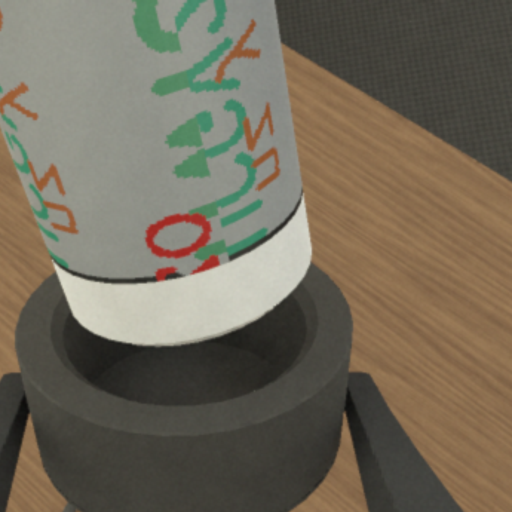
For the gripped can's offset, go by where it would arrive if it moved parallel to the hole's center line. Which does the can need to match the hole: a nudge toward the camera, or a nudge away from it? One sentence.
It needs a nudge away from the camera.
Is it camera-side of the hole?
Yes.
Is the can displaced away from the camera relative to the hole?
No
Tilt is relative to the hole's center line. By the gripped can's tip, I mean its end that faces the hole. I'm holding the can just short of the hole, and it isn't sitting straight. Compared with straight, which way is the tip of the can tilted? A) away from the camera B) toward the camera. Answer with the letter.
B
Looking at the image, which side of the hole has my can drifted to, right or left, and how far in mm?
Right, 1 mm
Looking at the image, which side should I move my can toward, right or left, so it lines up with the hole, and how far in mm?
Left, 1 mm
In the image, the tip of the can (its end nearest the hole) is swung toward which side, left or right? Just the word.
right
